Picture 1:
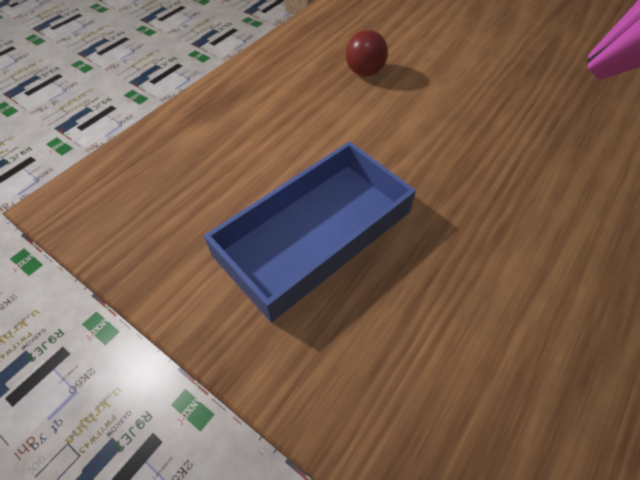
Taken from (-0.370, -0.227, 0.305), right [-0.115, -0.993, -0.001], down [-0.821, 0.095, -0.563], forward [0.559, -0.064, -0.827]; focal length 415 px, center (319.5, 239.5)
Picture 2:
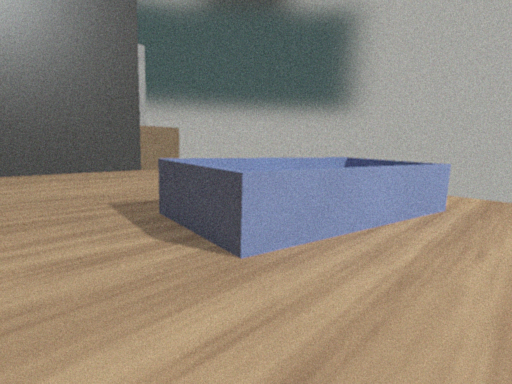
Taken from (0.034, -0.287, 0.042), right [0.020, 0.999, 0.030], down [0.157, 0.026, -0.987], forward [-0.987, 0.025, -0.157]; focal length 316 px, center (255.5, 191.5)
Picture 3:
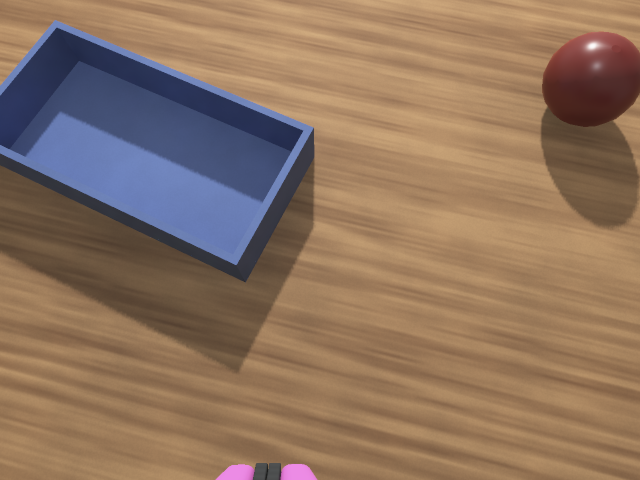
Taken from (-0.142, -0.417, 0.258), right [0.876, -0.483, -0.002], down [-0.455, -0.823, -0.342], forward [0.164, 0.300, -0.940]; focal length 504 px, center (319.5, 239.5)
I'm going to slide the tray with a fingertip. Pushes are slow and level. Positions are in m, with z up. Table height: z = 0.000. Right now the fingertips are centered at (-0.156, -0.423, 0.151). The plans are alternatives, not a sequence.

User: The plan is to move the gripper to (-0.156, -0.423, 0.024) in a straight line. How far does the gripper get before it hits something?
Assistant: All the way

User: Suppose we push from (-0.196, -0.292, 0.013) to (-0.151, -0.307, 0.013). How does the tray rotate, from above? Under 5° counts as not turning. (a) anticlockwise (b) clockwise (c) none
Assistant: a

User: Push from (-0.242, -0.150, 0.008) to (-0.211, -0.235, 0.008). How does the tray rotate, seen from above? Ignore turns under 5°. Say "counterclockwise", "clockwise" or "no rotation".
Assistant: counterclockwise

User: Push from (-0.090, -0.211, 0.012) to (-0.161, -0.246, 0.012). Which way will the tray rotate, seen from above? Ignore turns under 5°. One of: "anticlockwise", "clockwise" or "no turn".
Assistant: no turn
